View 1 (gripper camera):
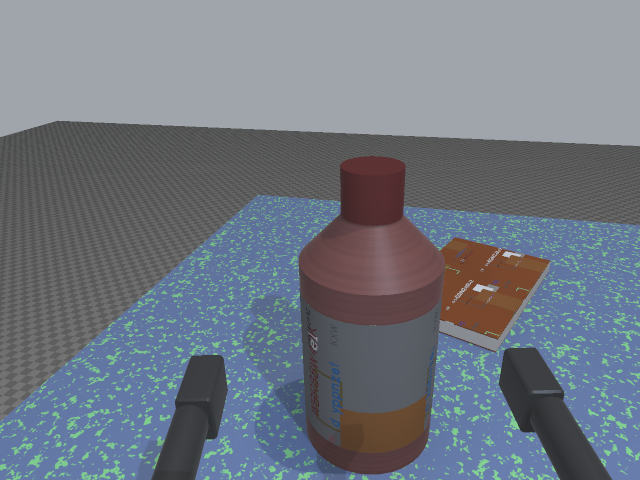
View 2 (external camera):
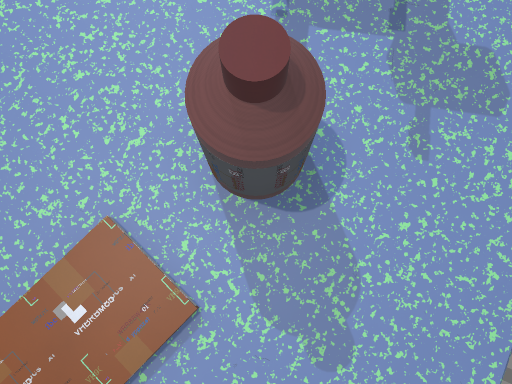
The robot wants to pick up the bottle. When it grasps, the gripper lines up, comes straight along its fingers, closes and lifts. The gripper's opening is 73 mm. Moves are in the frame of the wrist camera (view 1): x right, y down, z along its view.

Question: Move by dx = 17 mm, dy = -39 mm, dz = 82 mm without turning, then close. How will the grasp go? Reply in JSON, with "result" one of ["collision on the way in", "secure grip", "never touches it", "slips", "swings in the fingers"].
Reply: {"result": "slips"}
